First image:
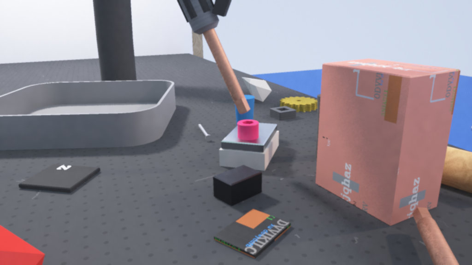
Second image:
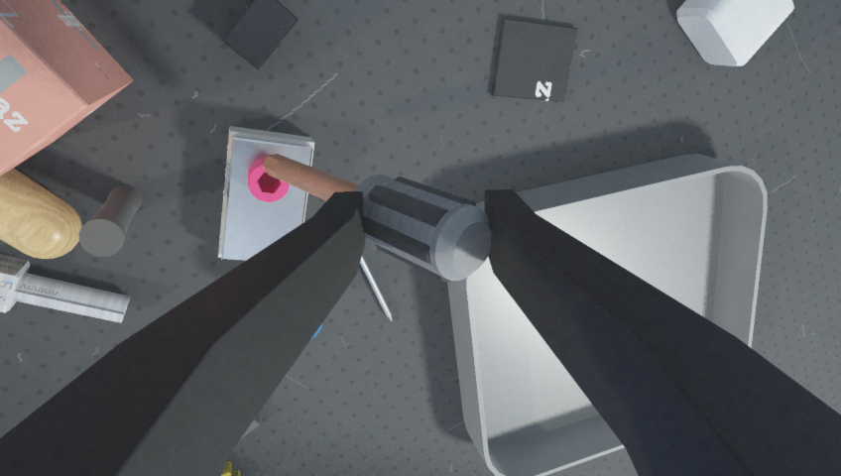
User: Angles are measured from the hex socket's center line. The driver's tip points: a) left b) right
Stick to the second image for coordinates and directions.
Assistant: a
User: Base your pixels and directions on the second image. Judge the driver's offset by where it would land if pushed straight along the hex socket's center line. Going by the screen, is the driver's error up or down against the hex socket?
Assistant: The error is up on the screen.
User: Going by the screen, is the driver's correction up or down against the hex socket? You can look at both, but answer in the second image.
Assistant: The correction is down on the screen.
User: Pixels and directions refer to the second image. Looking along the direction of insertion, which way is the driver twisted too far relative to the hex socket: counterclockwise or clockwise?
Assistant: counterclockwise
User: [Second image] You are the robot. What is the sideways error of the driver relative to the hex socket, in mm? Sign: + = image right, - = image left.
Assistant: +1.4 mm
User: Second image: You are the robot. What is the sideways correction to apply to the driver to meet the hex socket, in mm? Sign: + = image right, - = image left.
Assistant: -1.4 mm
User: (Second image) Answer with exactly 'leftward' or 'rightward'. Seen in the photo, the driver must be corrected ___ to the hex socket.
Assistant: leftward
